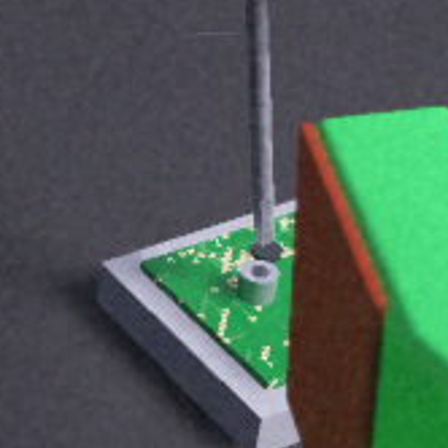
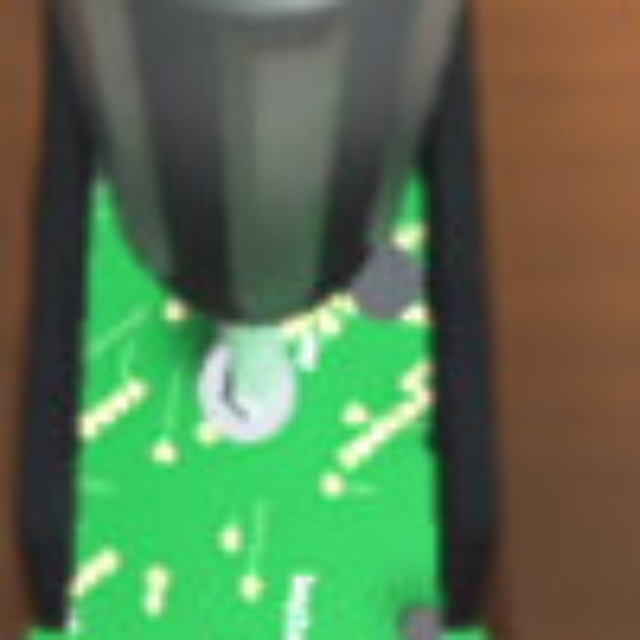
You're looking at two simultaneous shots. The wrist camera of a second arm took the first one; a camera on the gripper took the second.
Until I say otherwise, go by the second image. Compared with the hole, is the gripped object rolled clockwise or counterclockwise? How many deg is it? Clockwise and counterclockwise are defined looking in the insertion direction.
Hard to tell from this view: somewhere between 10° clockwise and 21° counterclockwise. A closer look or another angle would help.
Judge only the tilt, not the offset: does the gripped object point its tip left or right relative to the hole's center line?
Right
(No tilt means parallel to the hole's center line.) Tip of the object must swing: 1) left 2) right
1
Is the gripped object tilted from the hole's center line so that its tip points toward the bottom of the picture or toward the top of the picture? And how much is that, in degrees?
9° down
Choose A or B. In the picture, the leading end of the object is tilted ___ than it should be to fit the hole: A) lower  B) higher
A
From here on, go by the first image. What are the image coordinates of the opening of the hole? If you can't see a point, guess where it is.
(259, 271)
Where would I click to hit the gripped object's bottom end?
(264, 240)
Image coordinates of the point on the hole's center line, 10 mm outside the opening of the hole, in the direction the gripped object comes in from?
(267, 229)
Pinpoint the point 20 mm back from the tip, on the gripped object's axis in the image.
(261, 149)
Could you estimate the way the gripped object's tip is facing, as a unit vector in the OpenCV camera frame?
[0.12, 0.82, 0.55]
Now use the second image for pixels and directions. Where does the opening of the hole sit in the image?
(246, 389)
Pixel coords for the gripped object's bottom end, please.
(255, 390)
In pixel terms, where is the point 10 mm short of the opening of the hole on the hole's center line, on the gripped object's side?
(258, 394)
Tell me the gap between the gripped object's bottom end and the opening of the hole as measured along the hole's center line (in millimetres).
7
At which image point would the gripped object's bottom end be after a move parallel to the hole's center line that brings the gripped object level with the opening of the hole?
(247, 386)
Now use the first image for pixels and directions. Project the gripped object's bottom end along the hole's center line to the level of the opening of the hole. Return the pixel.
(259, 270)
